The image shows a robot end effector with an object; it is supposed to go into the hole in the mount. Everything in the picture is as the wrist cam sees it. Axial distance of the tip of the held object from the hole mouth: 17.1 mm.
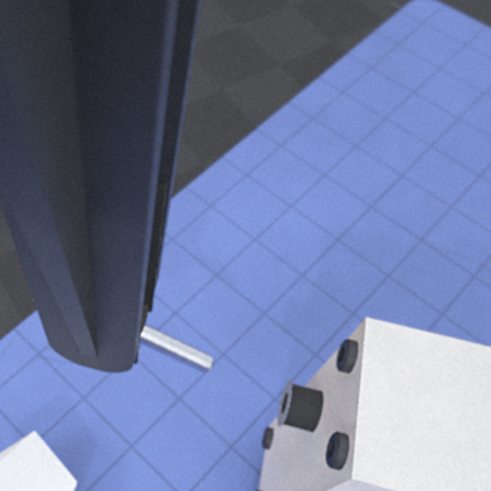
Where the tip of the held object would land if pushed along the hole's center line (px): [292, 386]
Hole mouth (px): [284, 403]
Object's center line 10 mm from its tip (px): [168, 345]
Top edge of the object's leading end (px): [211, 358]
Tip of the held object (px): [209, 365]
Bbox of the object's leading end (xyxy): [205, 359, 213, 371]

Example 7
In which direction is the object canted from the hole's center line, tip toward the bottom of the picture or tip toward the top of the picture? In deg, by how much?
9.6 degrees down

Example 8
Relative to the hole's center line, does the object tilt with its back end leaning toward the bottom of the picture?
No
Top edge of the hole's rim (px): [287, 392]
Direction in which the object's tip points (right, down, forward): [0.87, 0.42, 0.26]
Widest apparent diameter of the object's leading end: 13 px
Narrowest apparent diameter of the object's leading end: 6 px

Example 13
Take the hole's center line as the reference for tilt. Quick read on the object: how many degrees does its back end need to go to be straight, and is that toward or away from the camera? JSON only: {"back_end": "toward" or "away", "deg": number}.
{"back_end": "away", "deg": 23.2}

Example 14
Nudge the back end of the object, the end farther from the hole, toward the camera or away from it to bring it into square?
Away from it

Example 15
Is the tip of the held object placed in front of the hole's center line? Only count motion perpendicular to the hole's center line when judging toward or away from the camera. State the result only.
Yes

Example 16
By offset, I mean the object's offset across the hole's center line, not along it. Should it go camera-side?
No.
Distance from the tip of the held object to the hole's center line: 4.9 mm
